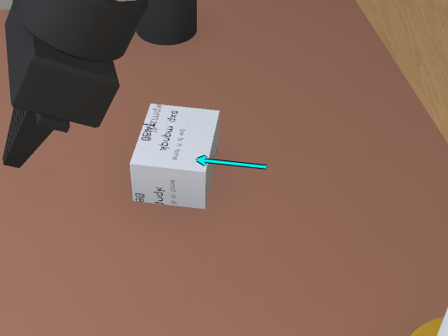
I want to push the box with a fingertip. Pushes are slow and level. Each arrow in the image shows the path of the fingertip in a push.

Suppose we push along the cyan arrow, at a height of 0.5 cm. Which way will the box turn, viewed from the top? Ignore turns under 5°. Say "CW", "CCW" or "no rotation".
CCW
